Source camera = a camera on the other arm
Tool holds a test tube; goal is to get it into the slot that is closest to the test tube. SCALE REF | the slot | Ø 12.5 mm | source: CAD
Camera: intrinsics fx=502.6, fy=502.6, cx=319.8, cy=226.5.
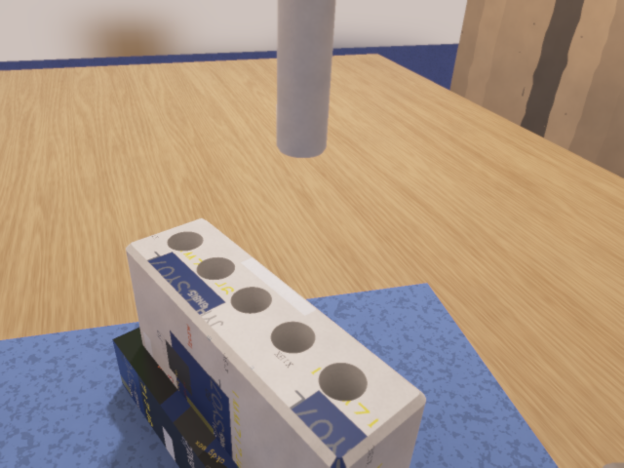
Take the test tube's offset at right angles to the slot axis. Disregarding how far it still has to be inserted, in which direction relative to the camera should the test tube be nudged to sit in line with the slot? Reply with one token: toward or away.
toward
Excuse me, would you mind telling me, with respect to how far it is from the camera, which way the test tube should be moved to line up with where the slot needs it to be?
Nearer the camera
